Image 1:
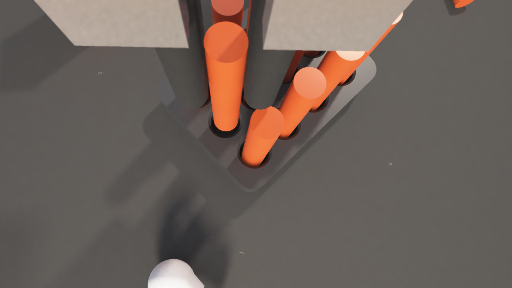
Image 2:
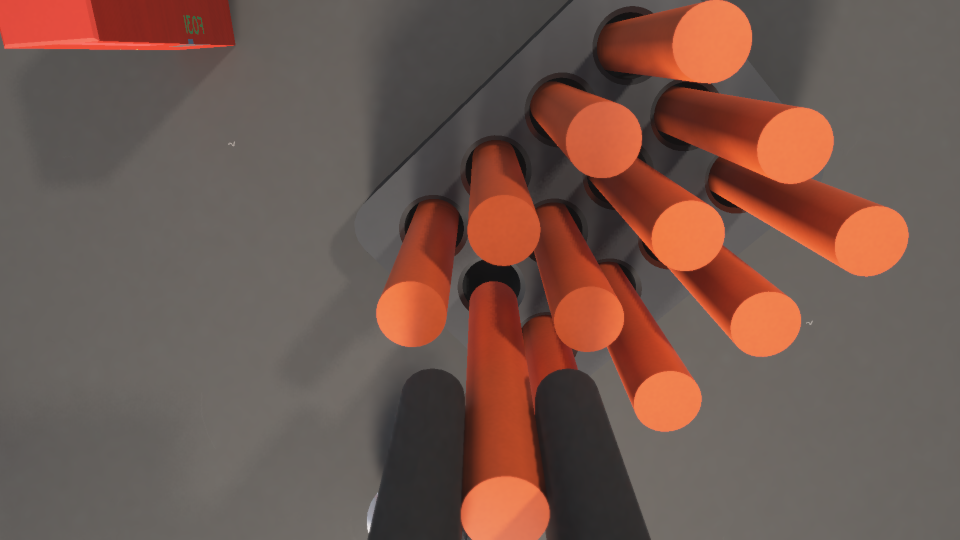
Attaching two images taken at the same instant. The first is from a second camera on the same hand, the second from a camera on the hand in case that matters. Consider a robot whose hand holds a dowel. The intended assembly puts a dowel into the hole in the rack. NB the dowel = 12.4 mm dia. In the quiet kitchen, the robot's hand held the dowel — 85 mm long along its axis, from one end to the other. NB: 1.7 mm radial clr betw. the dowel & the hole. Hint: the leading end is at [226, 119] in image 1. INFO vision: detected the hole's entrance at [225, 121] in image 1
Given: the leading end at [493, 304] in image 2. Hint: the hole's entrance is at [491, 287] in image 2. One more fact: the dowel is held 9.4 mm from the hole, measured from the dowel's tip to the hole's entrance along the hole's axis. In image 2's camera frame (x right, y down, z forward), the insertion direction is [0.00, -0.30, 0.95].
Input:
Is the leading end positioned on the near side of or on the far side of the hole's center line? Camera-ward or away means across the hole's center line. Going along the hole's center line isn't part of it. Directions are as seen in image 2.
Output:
Far side
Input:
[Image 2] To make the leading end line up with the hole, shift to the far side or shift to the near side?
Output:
Near side
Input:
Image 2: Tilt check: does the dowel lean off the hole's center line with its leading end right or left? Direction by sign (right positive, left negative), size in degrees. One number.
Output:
0
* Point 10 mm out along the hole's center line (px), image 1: [225, 116]
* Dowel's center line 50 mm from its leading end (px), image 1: [226, 85]
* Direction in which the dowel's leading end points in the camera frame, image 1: [-0.08, 0.19, 0.98]
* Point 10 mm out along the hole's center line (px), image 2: [492, 300]
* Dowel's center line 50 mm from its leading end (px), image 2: [498, 395]
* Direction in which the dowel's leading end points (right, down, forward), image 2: [0.00, -0.30, 0.95]
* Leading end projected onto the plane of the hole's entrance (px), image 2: [492, 292]
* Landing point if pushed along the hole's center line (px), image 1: [226, 123]
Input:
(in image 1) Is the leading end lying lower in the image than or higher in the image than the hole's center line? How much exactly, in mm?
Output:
Lower, 1.3 mm
